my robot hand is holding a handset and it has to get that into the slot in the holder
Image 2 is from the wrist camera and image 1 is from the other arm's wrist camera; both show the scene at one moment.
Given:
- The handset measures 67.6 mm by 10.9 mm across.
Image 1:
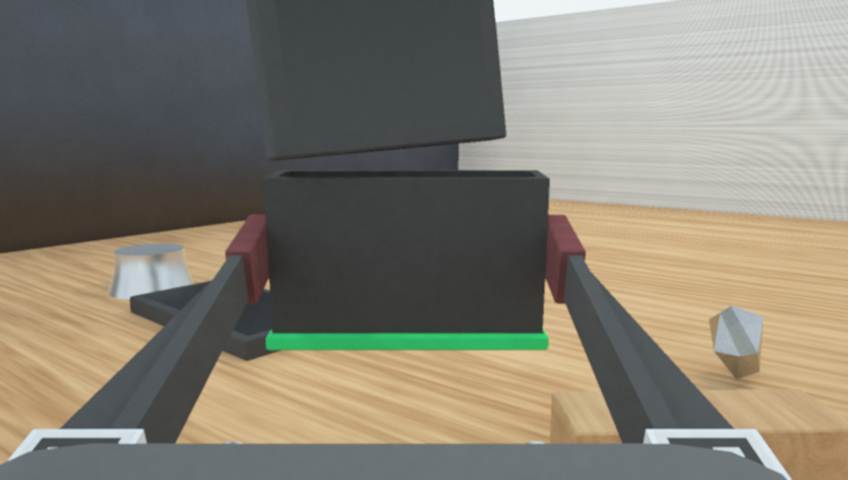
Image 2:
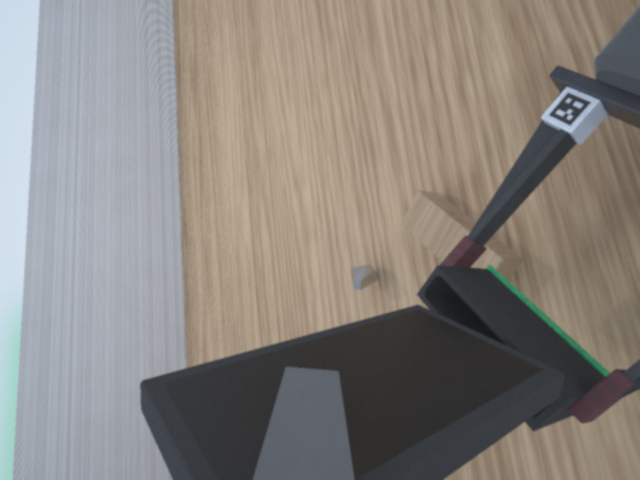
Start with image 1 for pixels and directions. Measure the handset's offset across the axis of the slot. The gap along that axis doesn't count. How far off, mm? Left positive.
4.0 mm
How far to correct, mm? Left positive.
-4.0 mm
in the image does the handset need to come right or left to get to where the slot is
right
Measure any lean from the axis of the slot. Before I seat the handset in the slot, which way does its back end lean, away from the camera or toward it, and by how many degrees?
Away from the camera, by 7 degrees.
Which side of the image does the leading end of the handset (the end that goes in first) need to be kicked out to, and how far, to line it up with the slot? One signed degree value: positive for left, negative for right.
6°
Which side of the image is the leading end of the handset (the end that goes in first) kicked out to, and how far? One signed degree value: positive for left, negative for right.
-6°
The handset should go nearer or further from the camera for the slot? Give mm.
Further, 1.1 mm.
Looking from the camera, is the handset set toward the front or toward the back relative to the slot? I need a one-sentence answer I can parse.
It is set toward the front.
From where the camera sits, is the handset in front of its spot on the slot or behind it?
in front
